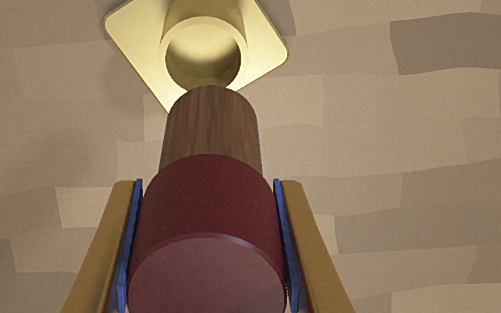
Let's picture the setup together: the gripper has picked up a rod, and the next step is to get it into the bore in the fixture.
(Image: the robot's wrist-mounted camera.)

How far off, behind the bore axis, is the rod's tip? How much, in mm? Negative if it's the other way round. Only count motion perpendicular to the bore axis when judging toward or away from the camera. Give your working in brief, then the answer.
Tip at x=211, y=126, bore at x=203, y=59
Gap along the axis ≈ 38.6 mm
Pushed straight in, it lands at x=211, y=58
Its miss has a component of 1.5 px toward the viewer
Scale that way ≈ 3.36 px/mm
Offset = 1.5 / 3.36 = 0.4 mm
Final answer: -0.4
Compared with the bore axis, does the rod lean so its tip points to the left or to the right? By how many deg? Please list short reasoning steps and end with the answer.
Tip at x=211, y=126
30 mm back along its center line: x=208, y=213
If it were straight, that would be at x=213, y=209
The difference has a component of 4.0 px to the left
At about 5.79 px/mm, that's 4.0 / 5.79 = 0.7 mm
Its rear end leans asin(0.7 / 30) = 1° that way, so its tip points to the right
Final answer: Right, 1 degree
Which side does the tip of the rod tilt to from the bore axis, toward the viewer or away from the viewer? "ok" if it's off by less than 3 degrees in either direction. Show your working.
Tip at x=211, y=126
30 mm back along its center line: x=208, y=213
If it were straight, that would be at x=213, y=209
The difference has a component of 3.5 px away from the viewer
At about 4.87 px/mm, that's 3.5 / 4.87 = 0.7 mm
Its rear end leans asin(0.7 / 30) = 1° that way, so its tip points toward the viewer
Final answer: ok
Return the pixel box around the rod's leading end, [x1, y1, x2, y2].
[166, 85, 257, 164]
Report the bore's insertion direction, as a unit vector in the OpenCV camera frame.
[0.00, -0.34, 0.94]
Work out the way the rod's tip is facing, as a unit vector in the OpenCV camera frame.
[0.02, -0.36, 0.93]
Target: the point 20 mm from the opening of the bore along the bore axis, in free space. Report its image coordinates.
x=202, y=91
